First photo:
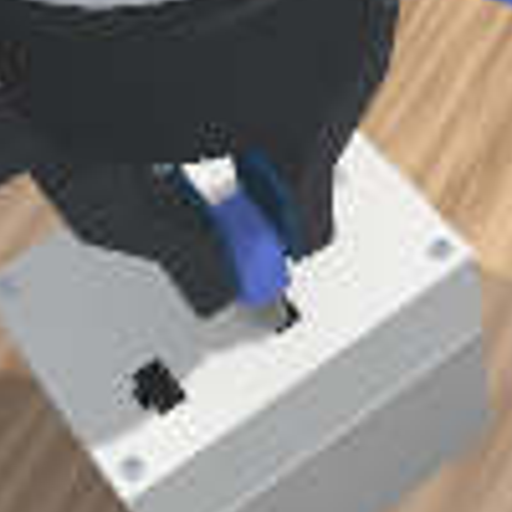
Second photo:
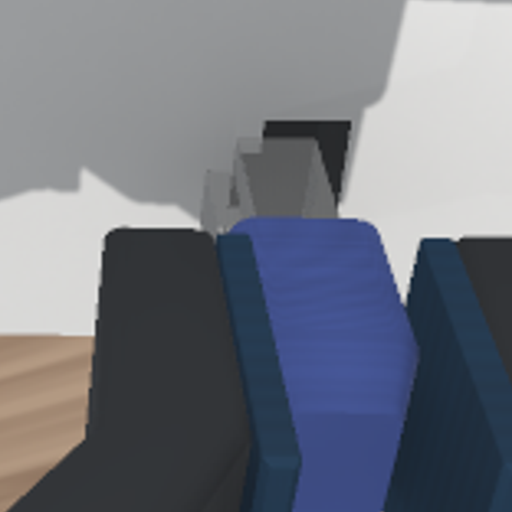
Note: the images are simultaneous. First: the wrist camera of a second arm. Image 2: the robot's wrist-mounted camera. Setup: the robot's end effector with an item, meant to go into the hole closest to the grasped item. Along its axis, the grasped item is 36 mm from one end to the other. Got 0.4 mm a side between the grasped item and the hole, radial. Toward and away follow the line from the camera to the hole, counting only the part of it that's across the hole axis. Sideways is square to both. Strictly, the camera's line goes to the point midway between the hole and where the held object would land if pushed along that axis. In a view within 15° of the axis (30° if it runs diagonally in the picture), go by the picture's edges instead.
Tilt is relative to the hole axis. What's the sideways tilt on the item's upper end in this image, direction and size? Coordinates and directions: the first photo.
Right, 2°

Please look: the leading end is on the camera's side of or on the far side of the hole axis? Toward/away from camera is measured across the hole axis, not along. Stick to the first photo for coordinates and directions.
Camera's side

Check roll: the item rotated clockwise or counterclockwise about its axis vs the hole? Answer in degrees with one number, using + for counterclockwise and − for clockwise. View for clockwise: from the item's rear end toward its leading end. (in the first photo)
-2

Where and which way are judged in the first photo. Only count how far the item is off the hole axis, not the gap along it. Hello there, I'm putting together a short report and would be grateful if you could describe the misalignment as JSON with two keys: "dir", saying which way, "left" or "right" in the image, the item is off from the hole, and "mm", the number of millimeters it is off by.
{"dir": "left", "mm": 2.8}

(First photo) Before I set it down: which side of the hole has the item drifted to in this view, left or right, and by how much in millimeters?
Left, 2.8 millimeters

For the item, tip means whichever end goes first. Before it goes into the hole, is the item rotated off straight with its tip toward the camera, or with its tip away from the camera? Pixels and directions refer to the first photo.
It's rotated with its tip toward the camera.

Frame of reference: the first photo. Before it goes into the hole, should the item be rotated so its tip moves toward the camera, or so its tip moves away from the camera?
It should be rotated so its tip moves away from the camera.
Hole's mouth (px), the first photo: (274, 307)
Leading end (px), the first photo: (261, 311)
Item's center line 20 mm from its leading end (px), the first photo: (248, 261)
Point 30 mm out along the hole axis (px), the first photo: (252, 237)
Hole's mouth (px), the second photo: (299, 181)
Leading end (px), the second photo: (266, 195)
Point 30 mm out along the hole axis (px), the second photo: (338, 403)
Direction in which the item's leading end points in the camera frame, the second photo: [0.02, -0.62, 0.78]
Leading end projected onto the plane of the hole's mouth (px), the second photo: (264, 182)
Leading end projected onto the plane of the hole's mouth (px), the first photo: (263, 315)

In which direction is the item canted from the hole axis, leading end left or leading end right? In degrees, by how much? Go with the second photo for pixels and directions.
3° left

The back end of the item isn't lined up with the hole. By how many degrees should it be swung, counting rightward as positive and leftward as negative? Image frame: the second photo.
-3°
